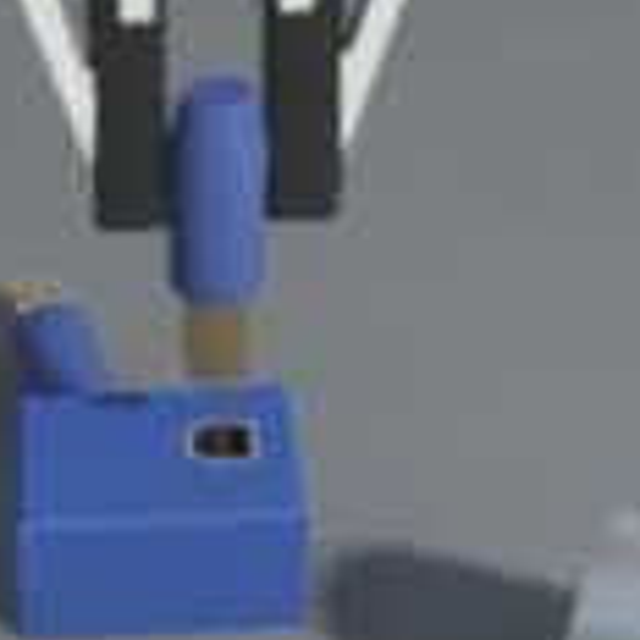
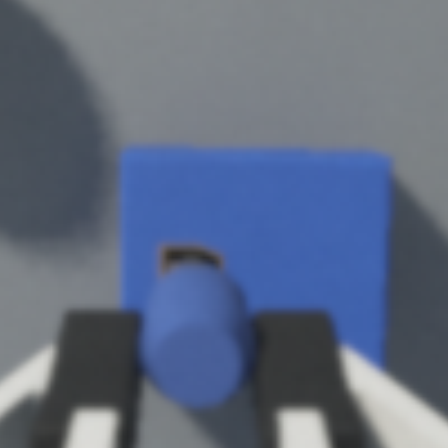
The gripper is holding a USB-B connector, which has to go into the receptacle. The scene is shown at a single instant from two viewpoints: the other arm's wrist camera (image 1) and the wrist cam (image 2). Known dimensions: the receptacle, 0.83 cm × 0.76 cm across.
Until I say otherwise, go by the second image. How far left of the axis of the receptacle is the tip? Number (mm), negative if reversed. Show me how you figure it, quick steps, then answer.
Tip at [197, 293], receptacle at [191, 278]
Gap along the axis ≈ 11.0 mm
Pushed straight in, it lands at [196, 279]
Its miss has a component of 5.0 px right
Scale that way ≈ 7.36 px/mm
Offset = 5.0 / 7.36 = 0.7 mm
Final answer: -0.7

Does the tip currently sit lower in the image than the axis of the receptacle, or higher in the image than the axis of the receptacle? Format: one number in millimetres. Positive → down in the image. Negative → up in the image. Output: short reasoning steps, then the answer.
Tip at [197, 293], receptacle at [191, 278]
Gap along the axis ≈ 11.0 mm
Pushed straight in, it lands at [196, 279]
Its miss has a component of 0.3 px down in the image
Scale that way ≈ 7.26 px/mm
Offset = 0.3 / 7.26 = 0.0 mm
Final answer: 0.0
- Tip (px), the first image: [215, 367]
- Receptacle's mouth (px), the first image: [221, 440]
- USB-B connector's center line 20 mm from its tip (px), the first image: [216, 223]
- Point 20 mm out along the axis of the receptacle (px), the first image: [220, 304]
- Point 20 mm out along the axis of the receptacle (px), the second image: [192, 307]
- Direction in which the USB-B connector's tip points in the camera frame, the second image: [0.00, -0.13, 0.99]
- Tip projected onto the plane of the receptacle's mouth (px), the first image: [216, 440]
